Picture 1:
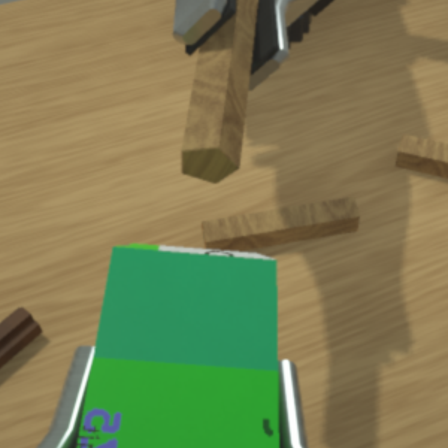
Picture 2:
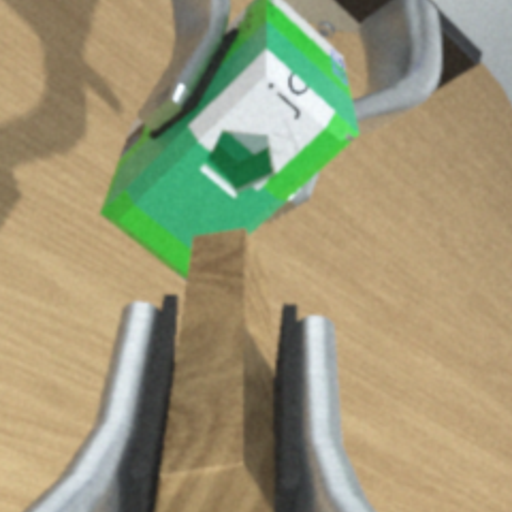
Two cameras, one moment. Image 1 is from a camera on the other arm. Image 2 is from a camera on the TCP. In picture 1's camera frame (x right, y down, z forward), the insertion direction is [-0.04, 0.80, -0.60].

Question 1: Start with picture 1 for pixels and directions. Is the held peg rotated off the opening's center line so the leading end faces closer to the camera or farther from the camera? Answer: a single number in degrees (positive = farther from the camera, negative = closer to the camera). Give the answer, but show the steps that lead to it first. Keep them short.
Leading end at (207, 165)
30 mm back along its center line: (223, 53)
If it were straight, that would be at (215, 61)
The difference has a component of 10.1 px closer to the camera
At about 3.82 px/mm, that's 10.1 / 3.82 = 2.6 mm
Its tail end leans asin(2.6 / 30) = 5° that way, so its leading end points farther from the camera
Answer: 5
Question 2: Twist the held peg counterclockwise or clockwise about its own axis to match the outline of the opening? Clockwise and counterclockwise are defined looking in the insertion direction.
clockwise
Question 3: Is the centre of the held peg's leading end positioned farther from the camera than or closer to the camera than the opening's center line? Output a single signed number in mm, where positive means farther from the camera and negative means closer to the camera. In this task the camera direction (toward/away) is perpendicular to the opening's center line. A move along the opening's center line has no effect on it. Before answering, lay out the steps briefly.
Picture 1: leading end at (207, 165), opening at (196, 301)
Picture 2: leading end at (225, 263), opening at (240, 162)
Let g be the gap along the axis, d the offset away from picture 1's camera, and s the offset to the right in picture 1
s ≈ 0.0 mm
In picture 1 it looks 25.0 mm out along the axis: 0.87 g - 0.5 d = 25.0
In picture 2 it looks 14.1 mm out along the axis: 0.44 g + 0.69 d - 0.58 s = 14.1
Solving: g = 29.6 mm, d = 1.5 mm
Answer: 1.5
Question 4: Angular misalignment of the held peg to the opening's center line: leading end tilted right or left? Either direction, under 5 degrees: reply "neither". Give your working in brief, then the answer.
Leading end at (207, 165)
30 mm back along its center line: (223, 53)
If it were straight, that would be at (215, 61)
The difference has a component of 7.4 px right
At about 4.71 px/mm, that's 7.4 / 4.71 = 1.6 mm
Its tail end leans asin(1.6 / 30) = 3° that way, so its leading end points left
Answer: neither
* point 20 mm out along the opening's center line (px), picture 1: (204, 201)
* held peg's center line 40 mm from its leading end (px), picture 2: (214, 450)
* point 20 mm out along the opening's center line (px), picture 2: (235, 221)
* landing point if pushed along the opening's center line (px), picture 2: (233, 168)
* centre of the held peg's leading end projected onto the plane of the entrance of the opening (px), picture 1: (196, 306)
